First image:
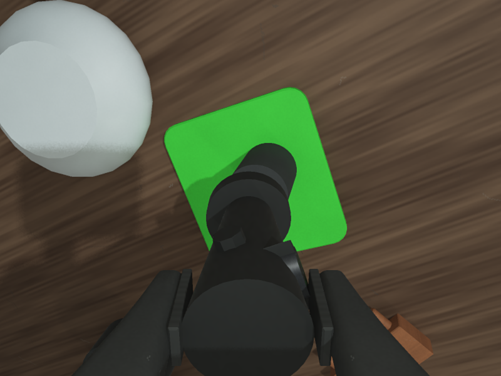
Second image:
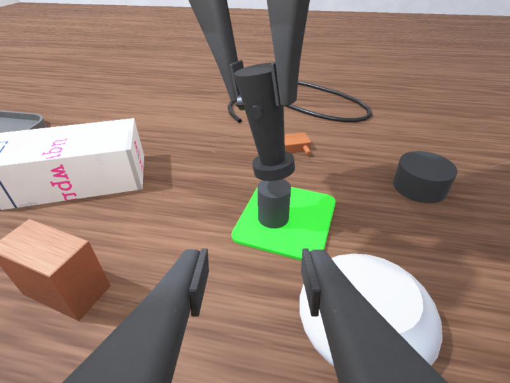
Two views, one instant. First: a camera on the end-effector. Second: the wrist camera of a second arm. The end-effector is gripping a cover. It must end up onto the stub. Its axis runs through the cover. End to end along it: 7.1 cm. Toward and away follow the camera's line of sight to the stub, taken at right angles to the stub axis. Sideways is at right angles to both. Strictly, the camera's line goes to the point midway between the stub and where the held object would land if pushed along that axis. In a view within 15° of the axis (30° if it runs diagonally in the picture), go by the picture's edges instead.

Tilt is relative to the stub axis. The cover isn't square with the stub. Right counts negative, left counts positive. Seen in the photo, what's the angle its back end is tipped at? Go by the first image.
-10°

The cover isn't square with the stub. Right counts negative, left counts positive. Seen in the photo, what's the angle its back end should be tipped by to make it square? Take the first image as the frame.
10°

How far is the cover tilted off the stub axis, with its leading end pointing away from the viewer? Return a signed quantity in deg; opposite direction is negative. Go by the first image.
5

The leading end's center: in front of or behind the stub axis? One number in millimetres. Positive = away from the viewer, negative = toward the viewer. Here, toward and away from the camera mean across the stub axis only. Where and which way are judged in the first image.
-0.4
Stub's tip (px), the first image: x=256, y=194
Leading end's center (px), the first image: x=248, y=209
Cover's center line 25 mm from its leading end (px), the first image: x=248, y=241
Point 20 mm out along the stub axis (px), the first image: x=246, y=215
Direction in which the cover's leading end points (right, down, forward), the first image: [0.00, -0.36, 0.93]
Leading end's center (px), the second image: x=274, y=170
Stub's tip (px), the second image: x=274, y=187
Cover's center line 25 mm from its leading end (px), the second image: x=269, y=138
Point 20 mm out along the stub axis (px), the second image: x=275, y=165
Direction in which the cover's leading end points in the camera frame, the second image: [0.17, 0.83, 0.52]
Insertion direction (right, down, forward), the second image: [0.01, 0.78, 0.63]
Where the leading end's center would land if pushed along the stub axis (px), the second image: x=274, y=187
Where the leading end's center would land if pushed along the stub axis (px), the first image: x=256, y=193

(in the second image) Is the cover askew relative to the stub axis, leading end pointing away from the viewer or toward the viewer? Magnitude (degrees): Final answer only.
6 deg toward

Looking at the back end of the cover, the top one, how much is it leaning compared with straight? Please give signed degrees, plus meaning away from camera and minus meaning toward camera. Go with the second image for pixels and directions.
+6°
